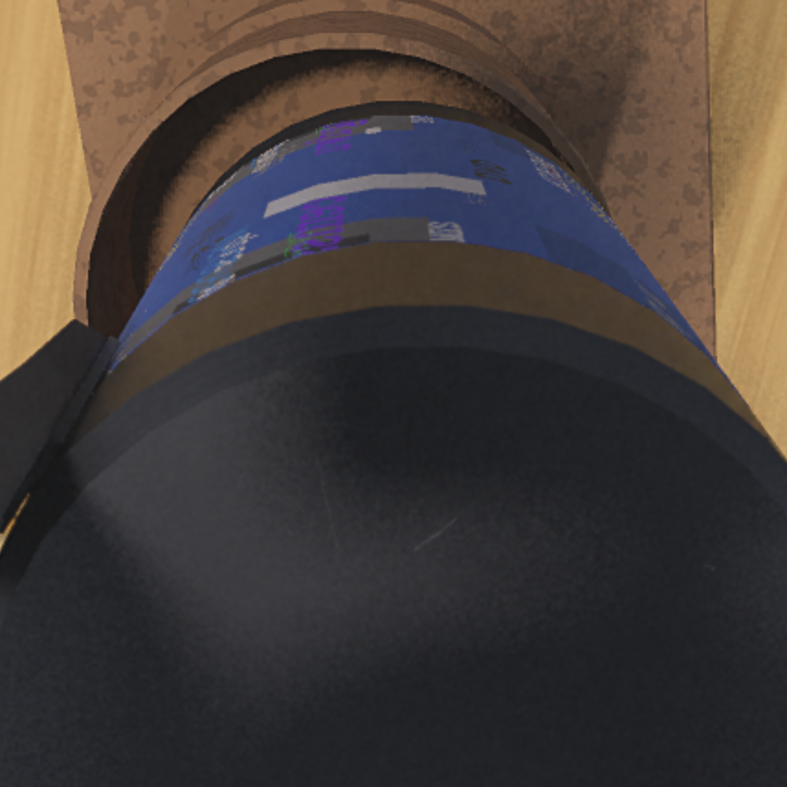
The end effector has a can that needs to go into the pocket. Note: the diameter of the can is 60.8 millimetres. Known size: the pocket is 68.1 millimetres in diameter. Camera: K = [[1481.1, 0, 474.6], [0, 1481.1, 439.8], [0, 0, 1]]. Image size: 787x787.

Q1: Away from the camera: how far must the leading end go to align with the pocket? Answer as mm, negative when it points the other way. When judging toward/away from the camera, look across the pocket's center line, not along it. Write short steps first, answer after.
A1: Leading end at [401, 341], pocket at [353, 317]
Gap along the axis ≈ 4.9 mm
Pushed straight in, it lands at [400, 330]
Its miss has a component of 12.8 px away from the camera
Scale that way ≈ 7.43 px/mm
Offset = 12.8 / 7.43 = 1.7 mm
Answer: -1.7

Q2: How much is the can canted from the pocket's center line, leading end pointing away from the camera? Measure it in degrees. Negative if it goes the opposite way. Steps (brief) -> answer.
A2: If it were straight, the can would be seen about 16° from end-on
It's seen about 16° from end-on
Its rear end leans 16 - 16 = 0°
Answer: 0

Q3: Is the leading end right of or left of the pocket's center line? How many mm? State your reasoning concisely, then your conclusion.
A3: Leading end at [401, 341], pocket at [353, 317]
Gap along the axis ≈ 4.9 mm
Pushed straight in, it lands at [400, 330]
Its miss has a component of 47.3 px right
Scale that way ≈ 7.71 px/mm
Offset = 47.3 / 7.71 = 6.1 mm
Answer: 6.1 mm right
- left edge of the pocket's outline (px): [87, 317]
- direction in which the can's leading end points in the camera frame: [-0.06, -0.34, 0.94]
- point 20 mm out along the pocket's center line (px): [350, 363]
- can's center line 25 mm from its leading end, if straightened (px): [404, 404]
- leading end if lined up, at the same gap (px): [352, 328]
